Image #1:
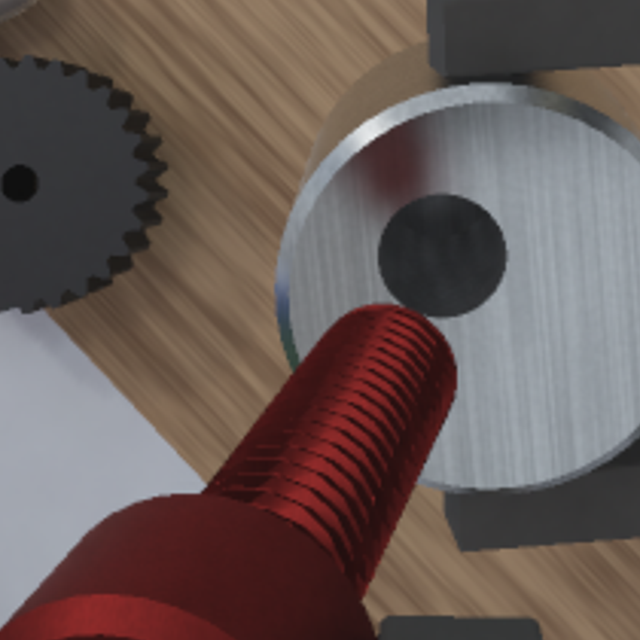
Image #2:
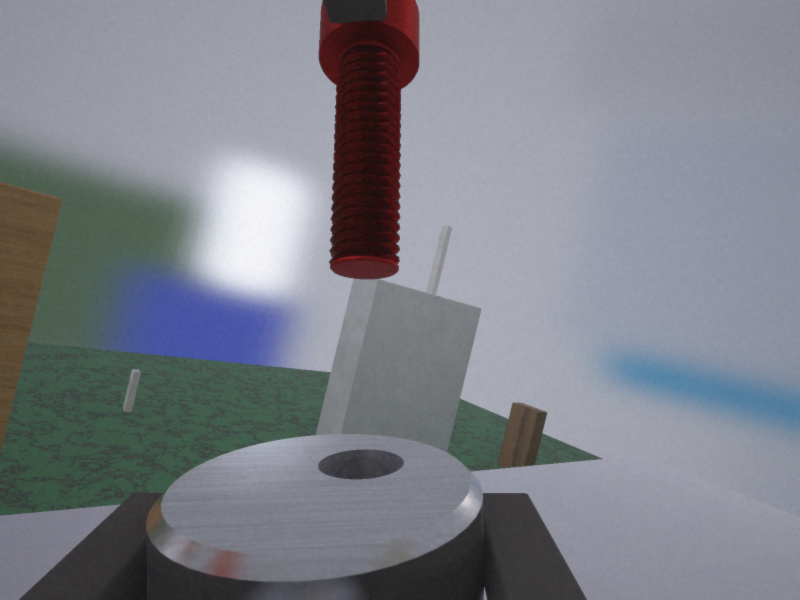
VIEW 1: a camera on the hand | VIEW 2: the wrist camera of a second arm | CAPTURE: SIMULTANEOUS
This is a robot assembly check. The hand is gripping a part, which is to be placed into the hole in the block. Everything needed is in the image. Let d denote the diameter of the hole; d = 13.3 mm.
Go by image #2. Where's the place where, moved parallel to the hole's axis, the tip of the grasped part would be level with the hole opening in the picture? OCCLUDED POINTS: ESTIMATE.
(366, 452)
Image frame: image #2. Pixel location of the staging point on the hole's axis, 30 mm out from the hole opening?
(358, 269)
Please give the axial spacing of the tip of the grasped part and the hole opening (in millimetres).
30.2
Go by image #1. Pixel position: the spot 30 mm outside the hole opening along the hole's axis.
(447, 373)
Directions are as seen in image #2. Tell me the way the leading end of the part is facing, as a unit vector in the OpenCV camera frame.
[-0.01, 0.98, -0.21]
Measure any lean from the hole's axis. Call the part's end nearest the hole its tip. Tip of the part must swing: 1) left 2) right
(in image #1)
1
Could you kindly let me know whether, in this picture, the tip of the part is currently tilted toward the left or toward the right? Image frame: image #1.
The tip is tilted toward the right.
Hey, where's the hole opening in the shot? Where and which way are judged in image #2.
(361, 462)
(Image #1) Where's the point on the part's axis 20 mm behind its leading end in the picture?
(318, 484)
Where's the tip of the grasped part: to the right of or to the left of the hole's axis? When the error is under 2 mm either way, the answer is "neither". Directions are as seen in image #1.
Left
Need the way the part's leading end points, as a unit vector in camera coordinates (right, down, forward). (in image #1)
[0.21, -0.15, 0.97]
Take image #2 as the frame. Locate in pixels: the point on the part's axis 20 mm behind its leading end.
(367, 161)
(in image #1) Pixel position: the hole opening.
(442, 256)
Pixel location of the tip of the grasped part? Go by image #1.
(388, 370)
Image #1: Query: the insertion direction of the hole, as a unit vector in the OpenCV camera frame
[0.00, -0.16, 0.99]
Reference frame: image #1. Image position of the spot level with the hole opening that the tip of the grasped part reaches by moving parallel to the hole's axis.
(395, 253)
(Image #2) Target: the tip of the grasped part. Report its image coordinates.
(364, 270)
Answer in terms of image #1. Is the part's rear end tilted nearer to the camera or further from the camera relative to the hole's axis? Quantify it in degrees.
0.5 degrees nearer
